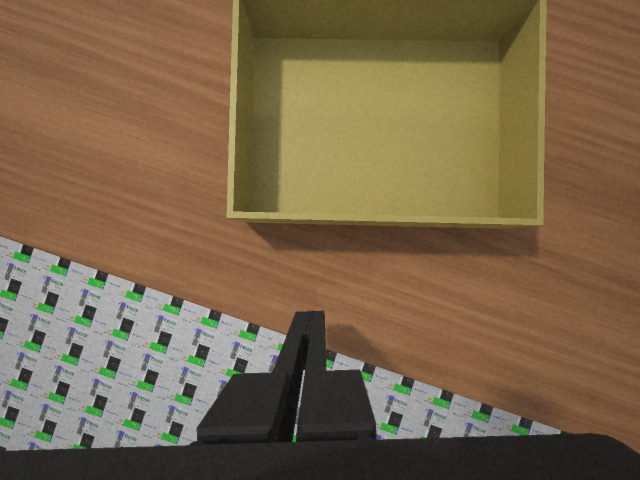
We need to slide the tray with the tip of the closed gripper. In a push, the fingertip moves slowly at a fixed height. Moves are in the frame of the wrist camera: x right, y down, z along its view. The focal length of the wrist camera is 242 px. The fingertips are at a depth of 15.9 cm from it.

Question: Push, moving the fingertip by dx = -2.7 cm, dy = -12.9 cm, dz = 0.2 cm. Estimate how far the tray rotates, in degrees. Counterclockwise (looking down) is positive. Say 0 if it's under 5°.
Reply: -27

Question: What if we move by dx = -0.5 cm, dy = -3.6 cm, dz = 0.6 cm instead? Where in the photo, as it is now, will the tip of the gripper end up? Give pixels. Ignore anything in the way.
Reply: (303, 268)

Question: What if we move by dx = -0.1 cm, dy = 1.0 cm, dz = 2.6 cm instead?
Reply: (310, 325)
